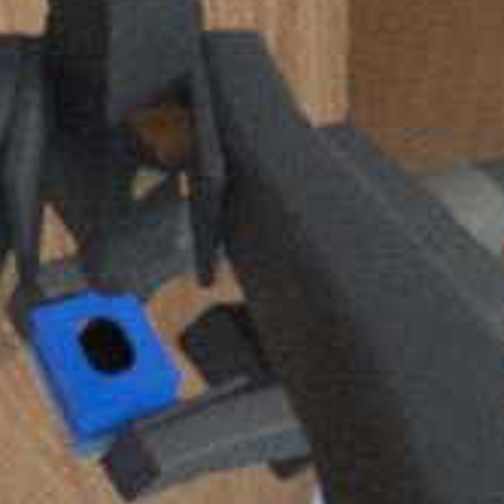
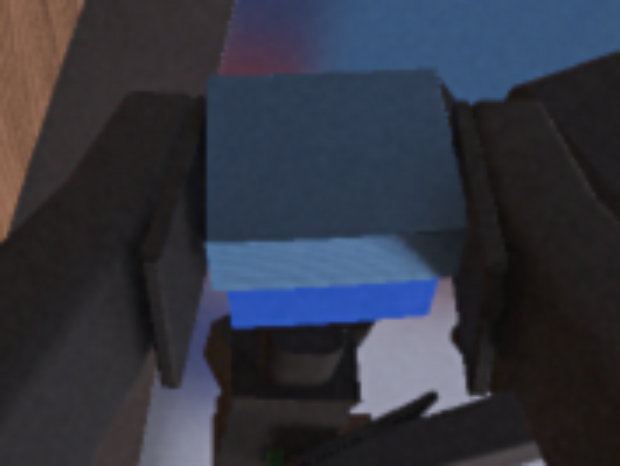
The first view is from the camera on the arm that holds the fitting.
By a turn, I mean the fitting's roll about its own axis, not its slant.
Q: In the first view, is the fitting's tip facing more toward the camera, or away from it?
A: Away

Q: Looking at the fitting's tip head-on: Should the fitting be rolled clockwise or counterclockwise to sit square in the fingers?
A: Counterclockwise
